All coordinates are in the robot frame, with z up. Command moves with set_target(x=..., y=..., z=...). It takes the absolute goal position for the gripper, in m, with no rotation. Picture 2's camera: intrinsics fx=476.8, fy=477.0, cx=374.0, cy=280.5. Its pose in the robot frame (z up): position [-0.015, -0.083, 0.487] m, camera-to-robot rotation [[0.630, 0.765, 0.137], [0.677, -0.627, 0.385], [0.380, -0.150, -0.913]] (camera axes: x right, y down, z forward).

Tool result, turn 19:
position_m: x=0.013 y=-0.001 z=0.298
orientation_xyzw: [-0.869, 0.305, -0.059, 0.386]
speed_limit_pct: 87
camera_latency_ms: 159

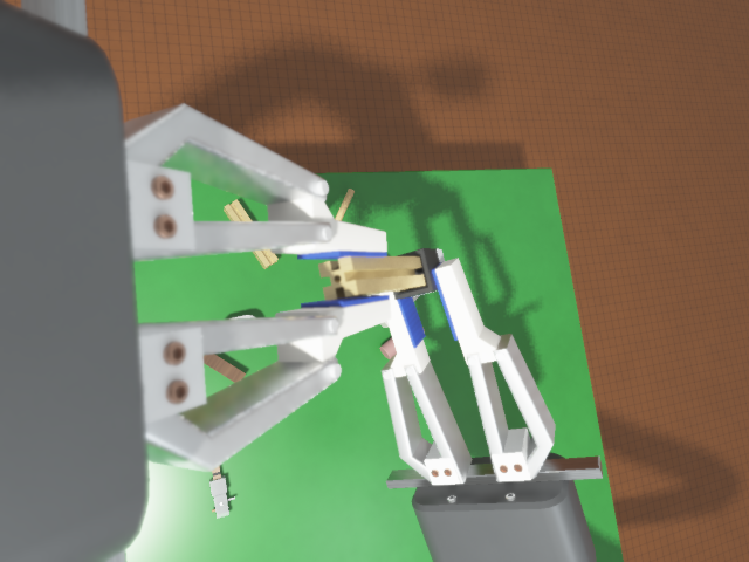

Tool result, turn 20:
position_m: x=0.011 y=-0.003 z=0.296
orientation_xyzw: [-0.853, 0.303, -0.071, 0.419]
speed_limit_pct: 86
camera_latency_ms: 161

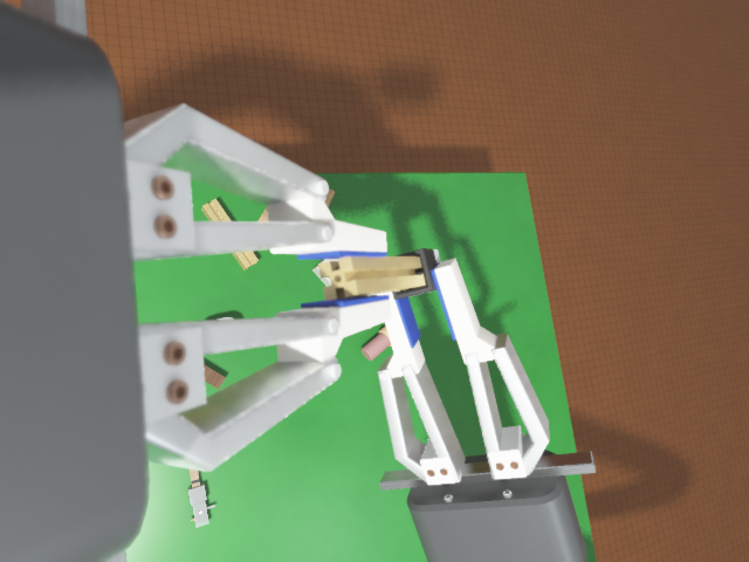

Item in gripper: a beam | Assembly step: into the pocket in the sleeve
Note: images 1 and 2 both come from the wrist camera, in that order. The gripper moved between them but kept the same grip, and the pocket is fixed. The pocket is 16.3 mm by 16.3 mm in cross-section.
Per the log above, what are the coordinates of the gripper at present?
x=0.011 y=-0.003 z=0.296
